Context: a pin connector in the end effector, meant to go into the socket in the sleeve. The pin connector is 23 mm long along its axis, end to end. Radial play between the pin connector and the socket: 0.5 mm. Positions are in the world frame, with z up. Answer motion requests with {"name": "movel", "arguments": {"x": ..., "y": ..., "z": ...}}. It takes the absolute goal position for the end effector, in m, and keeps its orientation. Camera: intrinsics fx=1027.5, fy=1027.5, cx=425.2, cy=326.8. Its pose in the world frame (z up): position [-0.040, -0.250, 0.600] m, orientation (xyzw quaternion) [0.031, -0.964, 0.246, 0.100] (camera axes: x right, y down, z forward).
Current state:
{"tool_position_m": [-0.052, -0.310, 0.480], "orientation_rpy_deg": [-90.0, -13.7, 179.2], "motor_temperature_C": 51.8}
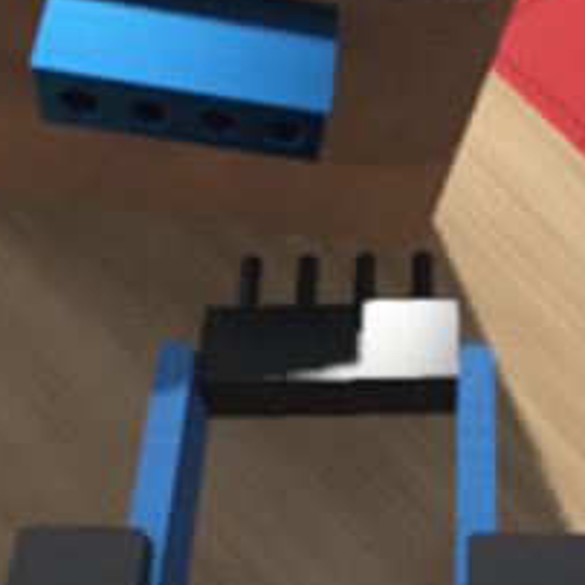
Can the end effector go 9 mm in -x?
{"name": "movel", "arguments": {"x": -0.061, "y": -0.310, "z": 0.480}}

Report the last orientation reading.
[-90.0, -13.7, 179.2]

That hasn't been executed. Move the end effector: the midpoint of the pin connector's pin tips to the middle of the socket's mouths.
{"name": "movel", "arguments": {"x": -0.030, "y": -0.313, "z": 0.503}}
